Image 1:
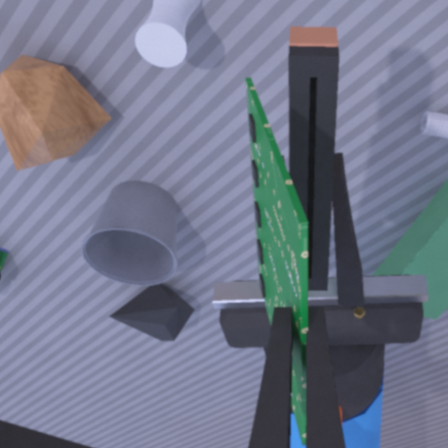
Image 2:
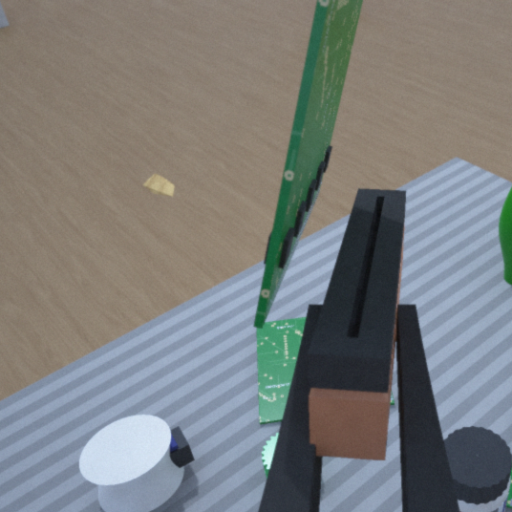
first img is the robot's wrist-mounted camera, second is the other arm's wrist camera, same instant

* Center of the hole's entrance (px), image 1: [310, 190]
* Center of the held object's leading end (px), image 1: [255, 190]
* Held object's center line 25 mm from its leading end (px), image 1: [269, 237]
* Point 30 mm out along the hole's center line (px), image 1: [311, 250]
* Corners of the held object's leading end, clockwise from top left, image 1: [245, 82], [251, 82], [262, 274], [258, 275]
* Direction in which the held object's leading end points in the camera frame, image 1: [-0.23, -0.63, 0.74]
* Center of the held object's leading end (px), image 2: [293, 245]
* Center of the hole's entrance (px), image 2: [369, 250]
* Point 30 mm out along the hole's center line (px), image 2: [372, 116]
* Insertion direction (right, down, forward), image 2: [-0.02, 0.89, 0.46]
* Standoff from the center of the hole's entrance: 0.4 mm
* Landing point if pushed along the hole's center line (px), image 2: [293, 246]
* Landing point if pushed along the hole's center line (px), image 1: [255, 189]
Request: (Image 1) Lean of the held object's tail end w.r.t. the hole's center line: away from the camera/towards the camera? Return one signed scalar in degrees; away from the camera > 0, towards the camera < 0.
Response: -1.1
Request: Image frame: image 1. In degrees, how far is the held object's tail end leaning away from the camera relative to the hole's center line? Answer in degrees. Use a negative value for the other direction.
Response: -1.1
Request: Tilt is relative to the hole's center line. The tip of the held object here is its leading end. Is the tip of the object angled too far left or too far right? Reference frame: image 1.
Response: Too far left
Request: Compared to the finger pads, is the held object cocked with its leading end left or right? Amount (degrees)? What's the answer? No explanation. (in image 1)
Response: 13.0 deg left
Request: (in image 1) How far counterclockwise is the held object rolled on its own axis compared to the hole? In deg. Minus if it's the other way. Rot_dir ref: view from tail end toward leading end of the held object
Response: 0.9
